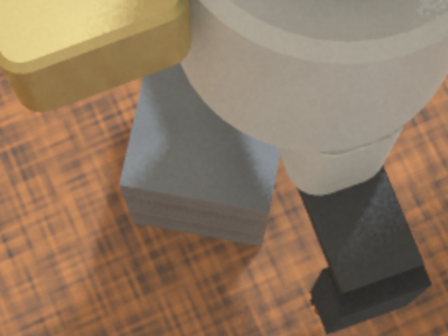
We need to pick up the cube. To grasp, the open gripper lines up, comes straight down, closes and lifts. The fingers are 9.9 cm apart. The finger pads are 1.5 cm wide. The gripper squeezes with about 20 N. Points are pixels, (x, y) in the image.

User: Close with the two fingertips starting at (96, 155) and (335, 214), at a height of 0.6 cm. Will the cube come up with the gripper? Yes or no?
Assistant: Yes
